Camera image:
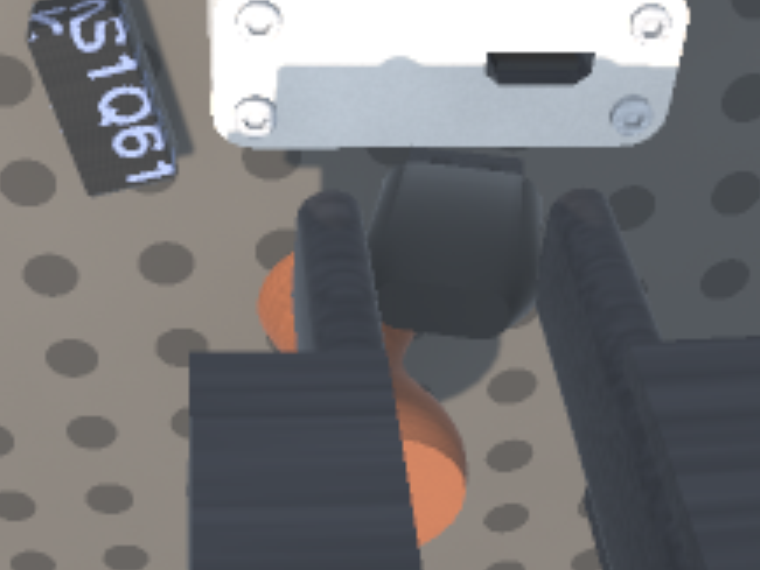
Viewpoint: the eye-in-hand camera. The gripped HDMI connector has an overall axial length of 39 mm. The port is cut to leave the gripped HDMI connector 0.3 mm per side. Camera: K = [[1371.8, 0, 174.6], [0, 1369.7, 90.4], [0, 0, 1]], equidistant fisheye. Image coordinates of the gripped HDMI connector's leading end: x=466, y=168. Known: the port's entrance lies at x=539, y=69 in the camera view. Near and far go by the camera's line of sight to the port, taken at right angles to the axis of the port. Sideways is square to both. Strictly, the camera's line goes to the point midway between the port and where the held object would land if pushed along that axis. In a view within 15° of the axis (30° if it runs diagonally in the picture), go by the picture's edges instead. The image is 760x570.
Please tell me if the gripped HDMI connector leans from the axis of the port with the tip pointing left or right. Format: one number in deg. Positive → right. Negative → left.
8
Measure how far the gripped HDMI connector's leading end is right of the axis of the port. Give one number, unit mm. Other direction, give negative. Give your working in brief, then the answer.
Tip at x=466, y=168, port at x=539, y=69
Gap along the axis ≈ 12.4 mm
Pushed straight in, it lands at x=449, y=113
Its miss has a component of 98.7 px left
Scale that way ≈ 7.6 px/mm
Offset = 98.7 / 7.6 = 13.0 mm
Final answer: -13.0
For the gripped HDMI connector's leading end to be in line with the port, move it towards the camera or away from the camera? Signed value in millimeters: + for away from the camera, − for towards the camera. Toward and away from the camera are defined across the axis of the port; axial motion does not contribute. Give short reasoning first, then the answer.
Tip at x=466, y=168, port at x=539, y=69
Gap along the axis ≈ 12.4 mm
Pushed straight in, it lands at x=449, y=113
Its miss has a component of 10.8 px away from the camera
Scale that way ≈ 6.24 px/mm
Offset = 10.8 / 6.24 = 1.7 mm
Final answer: -1.7
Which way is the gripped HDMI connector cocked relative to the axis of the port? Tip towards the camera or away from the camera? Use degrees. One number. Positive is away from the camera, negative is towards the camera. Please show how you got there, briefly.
Tip at x=466, y=168
30 mm back along its center line: x=448, y=270
If it were straight, that would be at x=512, y=333
The difference has a component of 67.4 px towards the camera
At about 6.85 px/mm, that's 67.4 / 6.85 = 9.8 mm
Its rear end leans asin(9.8 / 30) = 19° that way, so its tip points away from the camera
Final answer: 19
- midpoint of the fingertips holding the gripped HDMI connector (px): x=447, y=244
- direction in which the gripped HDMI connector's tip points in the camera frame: [0.26, -0.30, 0.92]
